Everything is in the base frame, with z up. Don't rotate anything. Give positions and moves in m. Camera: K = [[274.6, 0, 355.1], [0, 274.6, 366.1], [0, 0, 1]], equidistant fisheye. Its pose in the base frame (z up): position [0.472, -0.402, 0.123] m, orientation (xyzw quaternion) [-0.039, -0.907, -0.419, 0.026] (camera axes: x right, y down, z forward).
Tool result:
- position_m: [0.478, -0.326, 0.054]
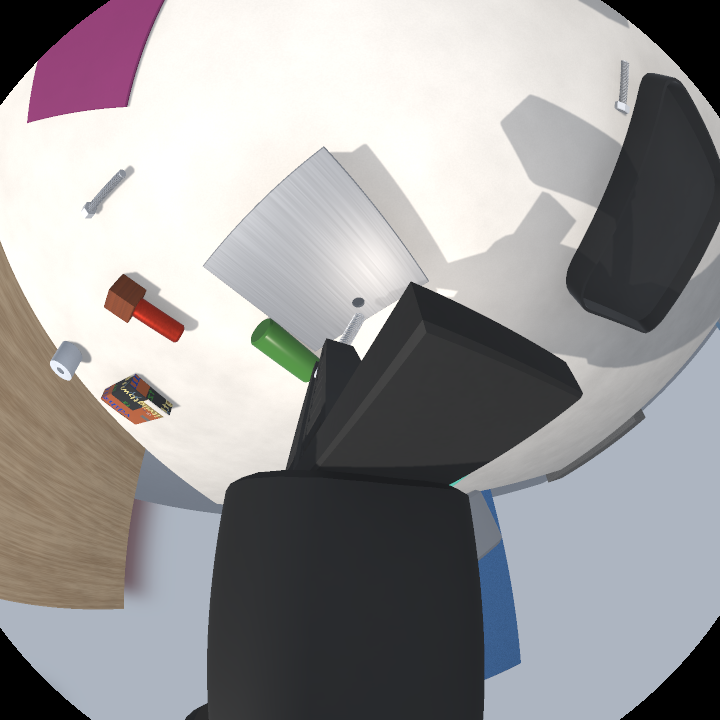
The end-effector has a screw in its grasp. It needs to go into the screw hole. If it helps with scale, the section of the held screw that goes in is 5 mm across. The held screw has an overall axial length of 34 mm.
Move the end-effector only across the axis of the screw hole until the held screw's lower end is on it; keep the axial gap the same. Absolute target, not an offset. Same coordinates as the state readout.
[0.477, -0.324, 0.054]
